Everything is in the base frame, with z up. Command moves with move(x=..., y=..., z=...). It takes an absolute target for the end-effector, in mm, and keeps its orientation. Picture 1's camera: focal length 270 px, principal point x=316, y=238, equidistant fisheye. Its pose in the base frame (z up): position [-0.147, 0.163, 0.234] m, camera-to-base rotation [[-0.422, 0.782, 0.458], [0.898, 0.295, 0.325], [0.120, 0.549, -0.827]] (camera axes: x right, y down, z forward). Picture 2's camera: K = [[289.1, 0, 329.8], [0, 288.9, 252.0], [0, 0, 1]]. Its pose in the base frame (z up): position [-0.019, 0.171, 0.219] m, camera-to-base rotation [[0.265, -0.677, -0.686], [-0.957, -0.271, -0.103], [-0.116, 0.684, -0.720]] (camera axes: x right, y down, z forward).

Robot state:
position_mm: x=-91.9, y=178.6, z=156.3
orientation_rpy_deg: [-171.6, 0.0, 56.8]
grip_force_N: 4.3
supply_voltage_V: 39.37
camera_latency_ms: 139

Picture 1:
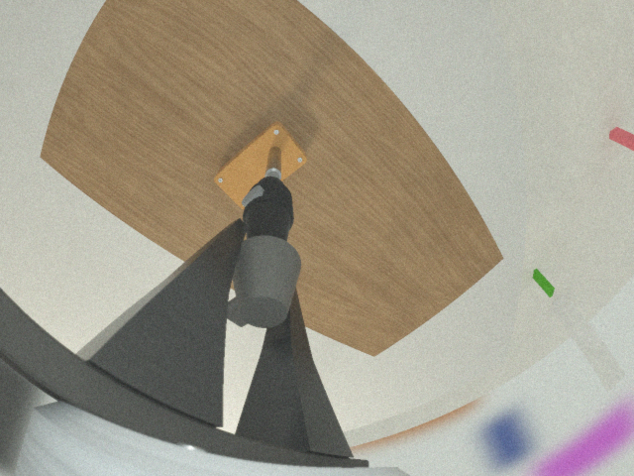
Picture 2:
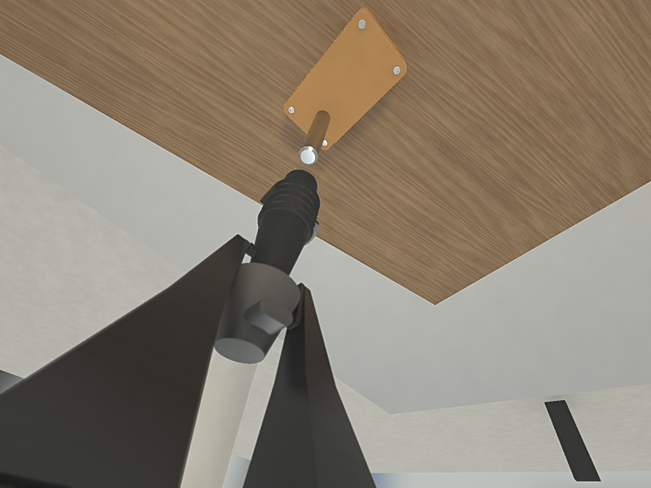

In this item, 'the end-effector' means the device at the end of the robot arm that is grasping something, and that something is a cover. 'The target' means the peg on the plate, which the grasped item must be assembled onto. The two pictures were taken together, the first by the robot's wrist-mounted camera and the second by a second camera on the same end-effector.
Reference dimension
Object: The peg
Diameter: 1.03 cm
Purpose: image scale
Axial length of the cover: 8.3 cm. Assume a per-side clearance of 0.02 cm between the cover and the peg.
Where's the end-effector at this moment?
x=-91.9, y=178.6, z=156.3

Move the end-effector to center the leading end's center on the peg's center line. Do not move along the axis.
move(x=-90.4, y=180.0, z=156.3)
